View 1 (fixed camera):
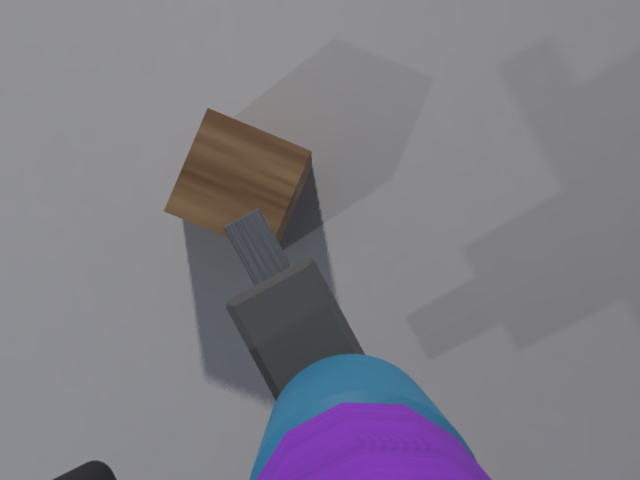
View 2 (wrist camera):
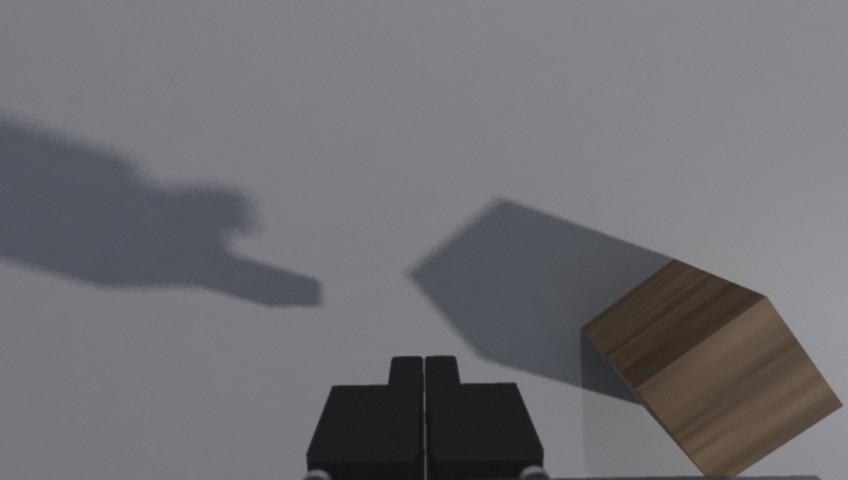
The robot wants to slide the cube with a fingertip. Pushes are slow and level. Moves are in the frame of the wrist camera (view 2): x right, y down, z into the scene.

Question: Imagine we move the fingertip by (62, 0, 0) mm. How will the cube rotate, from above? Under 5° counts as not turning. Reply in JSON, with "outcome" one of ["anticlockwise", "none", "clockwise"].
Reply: {"outcome": "none"}
